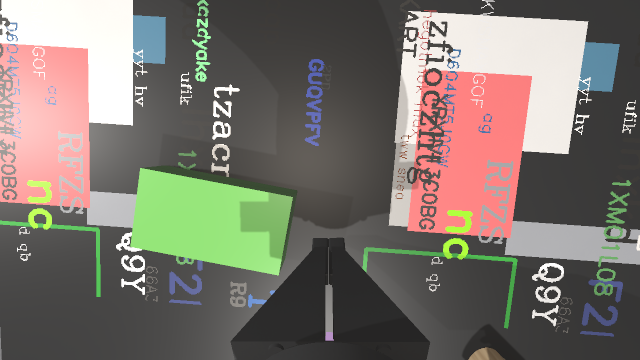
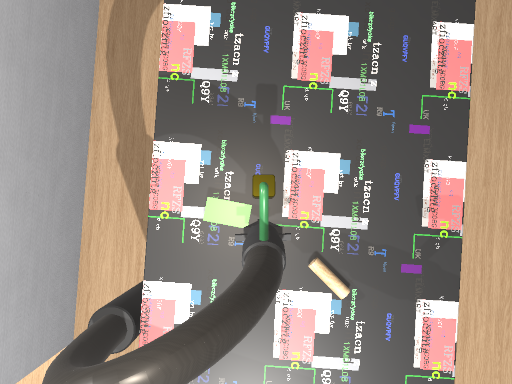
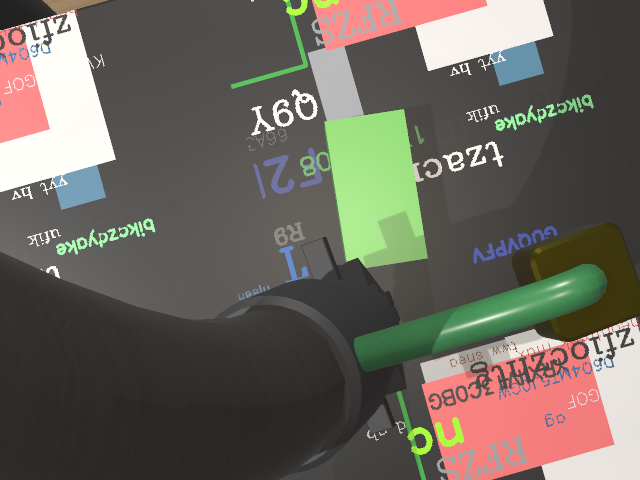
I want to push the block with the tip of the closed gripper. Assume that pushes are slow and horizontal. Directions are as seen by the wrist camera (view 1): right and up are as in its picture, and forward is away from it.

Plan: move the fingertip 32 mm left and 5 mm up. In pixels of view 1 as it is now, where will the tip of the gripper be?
[273, 233]

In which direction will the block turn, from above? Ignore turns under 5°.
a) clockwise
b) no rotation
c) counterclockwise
b

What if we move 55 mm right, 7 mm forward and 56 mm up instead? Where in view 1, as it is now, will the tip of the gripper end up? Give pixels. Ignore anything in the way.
[418, 148]
